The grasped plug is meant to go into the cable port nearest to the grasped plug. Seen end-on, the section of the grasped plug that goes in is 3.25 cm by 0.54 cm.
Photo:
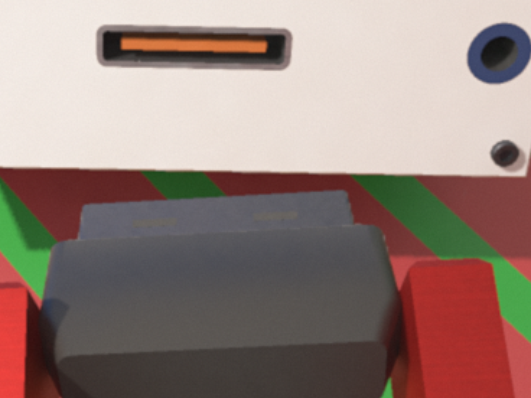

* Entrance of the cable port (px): (194, 47)
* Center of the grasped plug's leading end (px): (214, 214)
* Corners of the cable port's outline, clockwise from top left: (102, 30), (286, 34), (284, 64), (102, 60)
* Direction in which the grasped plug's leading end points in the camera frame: [0.01, -0.59, 0.81]
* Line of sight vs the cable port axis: 19°
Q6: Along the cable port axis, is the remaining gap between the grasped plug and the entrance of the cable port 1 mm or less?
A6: No
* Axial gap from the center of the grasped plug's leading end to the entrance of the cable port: 63.5 mm
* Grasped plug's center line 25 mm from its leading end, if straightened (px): (224, 331)
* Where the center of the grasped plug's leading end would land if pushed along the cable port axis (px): (201, 43)
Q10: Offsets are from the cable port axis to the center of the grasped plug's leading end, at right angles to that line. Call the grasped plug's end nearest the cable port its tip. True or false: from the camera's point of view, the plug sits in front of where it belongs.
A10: True
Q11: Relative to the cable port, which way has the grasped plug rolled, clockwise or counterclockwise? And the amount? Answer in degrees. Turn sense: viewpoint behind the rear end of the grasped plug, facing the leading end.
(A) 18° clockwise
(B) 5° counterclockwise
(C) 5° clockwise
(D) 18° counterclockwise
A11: B
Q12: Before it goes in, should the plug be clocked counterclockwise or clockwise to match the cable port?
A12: clockwise
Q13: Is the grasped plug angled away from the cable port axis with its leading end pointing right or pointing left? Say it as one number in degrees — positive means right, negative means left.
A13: 1
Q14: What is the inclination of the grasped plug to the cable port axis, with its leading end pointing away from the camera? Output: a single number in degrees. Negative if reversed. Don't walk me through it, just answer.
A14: -7
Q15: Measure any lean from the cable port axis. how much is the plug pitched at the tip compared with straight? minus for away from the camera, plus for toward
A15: +7°
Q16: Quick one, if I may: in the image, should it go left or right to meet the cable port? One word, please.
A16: left
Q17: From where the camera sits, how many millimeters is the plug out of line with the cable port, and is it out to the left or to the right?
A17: 1.3 mm, to the right
